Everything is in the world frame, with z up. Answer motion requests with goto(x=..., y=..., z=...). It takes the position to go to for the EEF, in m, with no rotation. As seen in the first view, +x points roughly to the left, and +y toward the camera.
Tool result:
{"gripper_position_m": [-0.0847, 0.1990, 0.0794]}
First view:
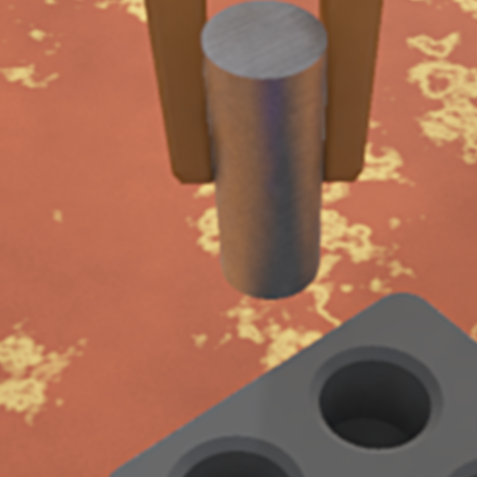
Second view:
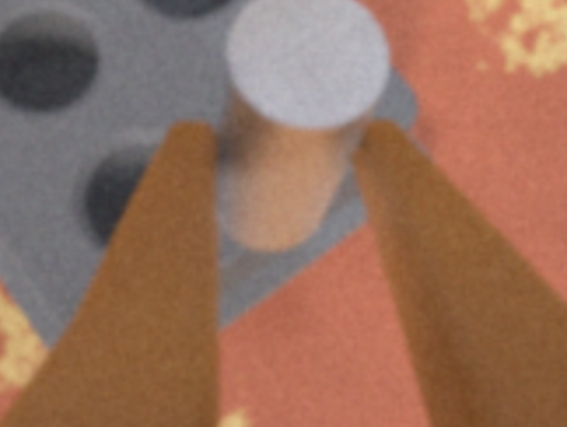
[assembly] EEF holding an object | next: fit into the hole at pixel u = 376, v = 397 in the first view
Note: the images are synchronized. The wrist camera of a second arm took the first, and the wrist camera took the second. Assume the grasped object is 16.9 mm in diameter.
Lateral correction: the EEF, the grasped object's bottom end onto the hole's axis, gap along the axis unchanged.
goto(x=-0.1057, y=0.2028, z=0.0794)

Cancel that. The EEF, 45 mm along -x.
goto(x=-0.1297, y=0.1990, z=0.0794)
